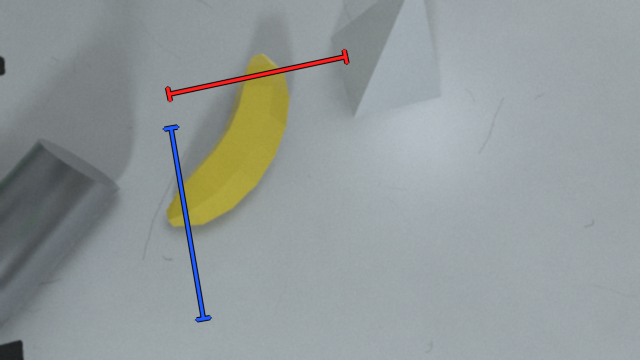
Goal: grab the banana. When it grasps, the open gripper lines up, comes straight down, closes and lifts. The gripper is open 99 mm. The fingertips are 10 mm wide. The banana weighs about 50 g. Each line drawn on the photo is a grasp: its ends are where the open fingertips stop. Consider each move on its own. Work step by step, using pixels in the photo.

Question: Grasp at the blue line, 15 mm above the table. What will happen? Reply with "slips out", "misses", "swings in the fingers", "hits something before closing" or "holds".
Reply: Open fingertips: (171, 128) and (203, 318)
Way in: clear.
The fingers overlap it by 8 mm from their tips.
They meet a corner or a slope.
That's too steep for friction to hold.
Answer: slips out

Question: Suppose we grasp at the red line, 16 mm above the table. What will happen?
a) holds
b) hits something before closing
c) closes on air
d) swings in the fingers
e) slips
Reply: Open fingertips: (168, 94) and (345, 56)
Way in: a finger hits the pyramid at (358, 33).
Answer: b
